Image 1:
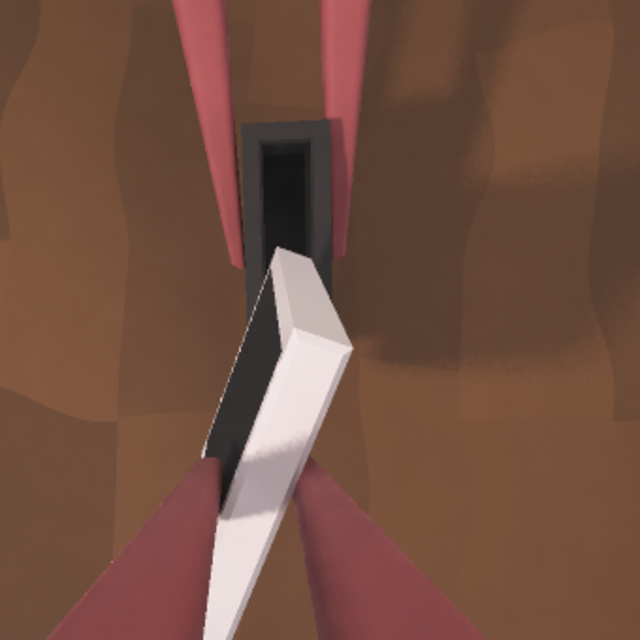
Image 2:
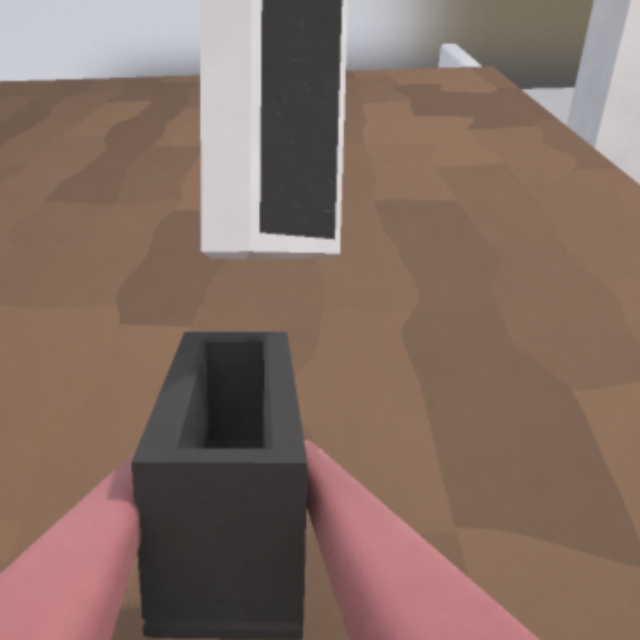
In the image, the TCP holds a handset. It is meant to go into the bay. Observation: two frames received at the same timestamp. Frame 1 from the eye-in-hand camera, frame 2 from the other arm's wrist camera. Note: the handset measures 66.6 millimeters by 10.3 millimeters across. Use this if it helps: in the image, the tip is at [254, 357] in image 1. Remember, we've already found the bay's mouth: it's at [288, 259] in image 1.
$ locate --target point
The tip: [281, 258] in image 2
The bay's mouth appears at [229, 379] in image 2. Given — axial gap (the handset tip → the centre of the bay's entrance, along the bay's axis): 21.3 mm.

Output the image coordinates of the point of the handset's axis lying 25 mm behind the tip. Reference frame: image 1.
[254, 382]
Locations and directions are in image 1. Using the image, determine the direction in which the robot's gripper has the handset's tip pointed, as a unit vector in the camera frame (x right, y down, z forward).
[0.03, -0.33, 0.94]
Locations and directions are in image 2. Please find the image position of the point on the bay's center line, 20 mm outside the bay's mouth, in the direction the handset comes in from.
[227, 286]
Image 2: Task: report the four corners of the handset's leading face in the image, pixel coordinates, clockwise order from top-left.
[211, 258], [245, 258], [333, 258], [307, 258]
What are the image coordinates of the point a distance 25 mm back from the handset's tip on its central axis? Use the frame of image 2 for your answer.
[283, 148]
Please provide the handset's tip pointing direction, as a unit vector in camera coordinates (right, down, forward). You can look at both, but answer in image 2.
[0.00, 0.98, 0.20]
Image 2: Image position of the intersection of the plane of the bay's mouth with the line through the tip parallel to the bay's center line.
[281, 344]
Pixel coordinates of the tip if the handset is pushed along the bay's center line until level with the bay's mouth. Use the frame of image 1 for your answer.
[253, 349]
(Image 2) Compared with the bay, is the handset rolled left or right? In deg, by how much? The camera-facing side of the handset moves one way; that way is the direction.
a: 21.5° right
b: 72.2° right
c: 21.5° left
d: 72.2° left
c
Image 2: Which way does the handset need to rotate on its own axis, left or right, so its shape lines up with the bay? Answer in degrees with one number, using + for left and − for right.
-21.5
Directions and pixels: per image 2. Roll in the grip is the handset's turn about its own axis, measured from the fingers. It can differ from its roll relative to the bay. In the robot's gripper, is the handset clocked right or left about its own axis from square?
left
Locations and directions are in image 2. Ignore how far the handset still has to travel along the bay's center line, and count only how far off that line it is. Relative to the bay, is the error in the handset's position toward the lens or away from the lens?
Away from the lens
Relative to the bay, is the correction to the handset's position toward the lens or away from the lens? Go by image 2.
Toward the lens
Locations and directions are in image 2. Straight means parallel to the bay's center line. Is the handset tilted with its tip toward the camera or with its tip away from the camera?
It's tilted 8.2° with its tip toward the camera.
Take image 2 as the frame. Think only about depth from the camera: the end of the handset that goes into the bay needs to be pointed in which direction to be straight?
Away from the camera
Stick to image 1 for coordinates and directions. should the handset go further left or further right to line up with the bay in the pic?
further right
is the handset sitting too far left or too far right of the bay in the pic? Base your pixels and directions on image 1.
too far left
